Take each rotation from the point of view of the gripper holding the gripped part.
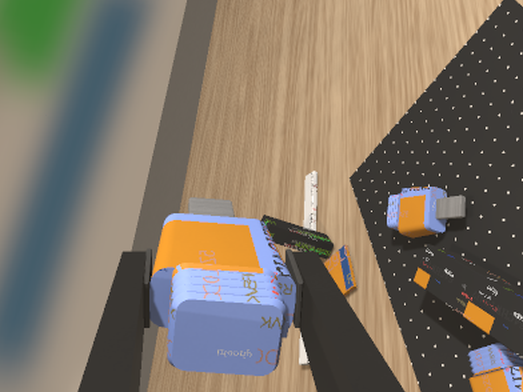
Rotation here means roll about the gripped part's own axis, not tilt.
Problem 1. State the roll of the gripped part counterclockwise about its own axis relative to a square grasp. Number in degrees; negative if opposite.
-5
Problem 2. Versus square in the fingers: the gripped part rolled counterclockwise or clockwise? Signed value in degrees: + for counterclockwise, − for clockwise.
-5
